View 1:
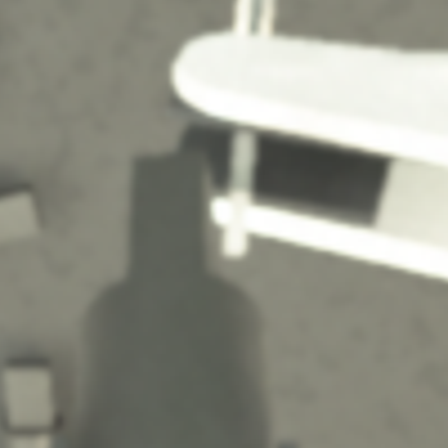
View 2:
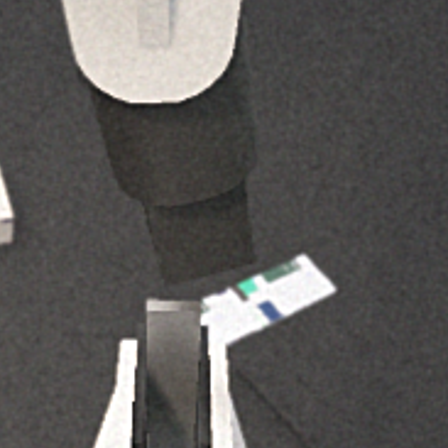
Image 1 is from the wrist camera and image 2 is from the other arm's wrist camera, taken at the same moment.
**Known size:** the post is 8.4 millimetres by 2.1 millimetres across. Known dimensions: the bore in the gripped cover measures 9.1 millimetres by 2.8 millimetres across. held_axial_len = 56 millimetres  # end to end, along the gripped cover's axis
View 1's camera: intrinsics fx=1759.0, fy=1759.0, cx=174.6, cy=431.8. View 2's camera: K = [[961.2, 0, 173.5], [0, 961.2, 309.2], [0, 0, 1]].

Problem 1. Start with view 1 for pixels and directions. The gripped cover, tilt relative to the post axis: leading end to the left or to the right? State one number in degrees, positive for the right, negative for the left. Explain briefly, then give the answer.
Leading end at (178, 200)
30 mm back along its center line: (174, 395)
If it were straight, that would be at (156, 357)
The difference has a component of 21.4 px to the right
At about 9.89 px/mm, that's 21.4 / 9.89 = 2.2 mm
Its back end leans asin(2.2 / 30) = 4° that way, so its leading end points to the left
Final answer: -4

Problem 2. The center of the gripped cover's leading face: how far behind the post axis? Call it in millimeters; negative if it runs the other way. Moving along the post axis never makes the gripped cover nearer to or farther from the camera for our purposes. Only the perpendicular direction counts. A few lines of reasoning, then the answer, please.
View 1: leading end at (178, 200), post at (237, 223)
View 2: leading end at (204, 256), post at (174, 305)
Let g be the gap along the axis, d the offset away from view 1's camera, and s the offset to the right in view 1
s ≈ -7.0 mm
In view 1 it looks -2.0 mm out along the axis: 0.53 g + 0.85 d + 0.03 s = -2.0
In view 2 it looks 7.7 mm out along the axis: 0.66 g + 0.01 d - 0.75 s = 7.7
Solving: g = 3.8 mm, d = -4.5 mm
Final answer: -4.5

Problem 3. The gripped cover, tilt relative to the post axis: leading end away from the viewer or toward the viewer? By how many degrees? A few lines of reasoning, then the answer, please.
If it were straight, the gripped cover would be seen about 31° from end-on
It's seen about 41° from end-on
Its back end leans 41 - 31 = 10° away from the viewer, so its leading end points toward the viewer
Final answer: 10° toward

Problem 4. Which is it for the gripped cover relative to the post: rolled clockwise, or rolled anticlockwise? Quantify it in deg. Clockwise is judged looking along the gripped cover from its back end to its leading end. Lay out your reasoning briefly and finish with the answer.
Across its leading end, its midline runs from (142, 204) to (214, 196)
Matched to the post, that would run from (141, 198) to (214, 202)
So it's rolled about 13° anticlockwise
Final answer: 13° anticlockwise
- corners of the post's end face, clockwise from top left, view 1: (231, 191), (249, 193), (242, 254), (224, 252)
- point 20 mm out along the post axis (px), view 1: (228, 321)
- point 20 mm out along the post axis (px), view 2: (176, 209)
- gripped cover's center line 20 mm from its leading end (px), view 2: (186, 164)
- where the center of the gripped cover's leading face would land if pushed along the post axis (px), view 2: (203, 273)
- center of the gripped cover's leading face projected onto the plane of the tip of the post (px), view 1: (180, 183)

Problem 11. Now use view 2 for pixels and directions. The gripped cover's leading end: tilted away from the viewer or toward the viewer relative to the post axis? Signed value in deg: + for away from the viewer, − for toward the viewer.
4
